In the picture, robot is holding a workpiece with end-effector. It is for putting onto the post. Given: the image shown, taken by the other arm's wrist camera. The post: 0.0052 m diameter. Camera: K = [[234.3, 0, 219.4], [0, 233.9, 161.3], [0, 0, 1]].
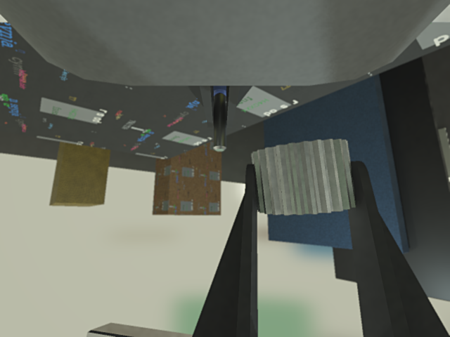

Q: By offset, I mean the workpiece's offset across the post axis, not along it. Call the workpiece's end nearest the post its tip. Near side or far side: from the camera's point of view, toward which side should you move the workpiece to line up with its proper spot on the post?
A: Far side
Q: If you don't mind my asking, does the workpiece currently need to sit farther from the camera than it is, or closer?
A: farther
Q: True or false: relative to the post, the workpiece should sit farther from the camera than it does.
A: True
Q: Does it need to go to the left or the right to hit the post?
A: left
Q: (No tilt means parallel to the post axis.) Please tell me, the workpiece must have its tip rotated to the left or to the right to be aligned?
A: To the right.
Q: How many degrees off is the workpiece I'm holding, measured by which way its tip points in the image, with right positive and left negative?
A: -4.1°
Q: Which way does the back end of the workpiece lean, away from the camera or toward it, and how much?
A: Away from the camera, 11.2 degrees.
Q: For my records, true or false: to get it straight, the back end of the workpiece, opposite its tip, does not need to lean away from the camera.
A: True
